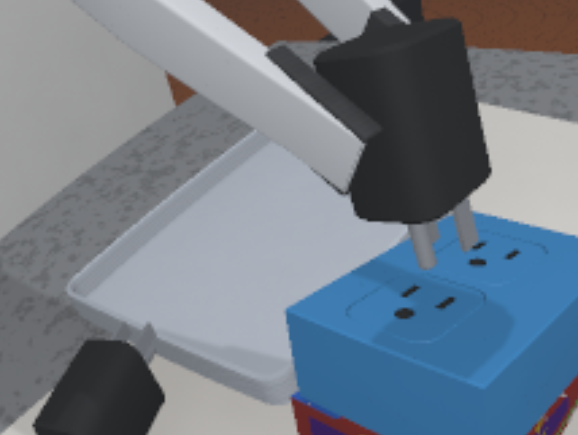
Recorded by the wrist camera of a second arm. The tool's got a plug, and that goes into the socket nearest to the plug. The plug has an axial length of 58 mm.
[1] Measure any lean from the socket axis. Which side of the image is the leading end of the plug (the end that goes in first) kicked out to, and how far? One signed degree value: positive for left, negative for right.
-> -12°

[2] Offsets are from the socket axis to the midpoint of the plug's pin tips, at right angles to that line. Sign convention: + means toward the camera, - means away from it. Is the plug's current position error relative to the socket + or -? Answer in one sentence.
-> The error is +.

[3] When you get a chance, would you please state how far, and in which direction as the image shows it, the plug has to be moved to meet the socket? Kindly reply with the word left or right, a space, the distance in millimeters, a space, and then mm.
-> left 7.0 mm

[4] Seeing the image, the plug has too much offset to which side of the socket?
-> The right
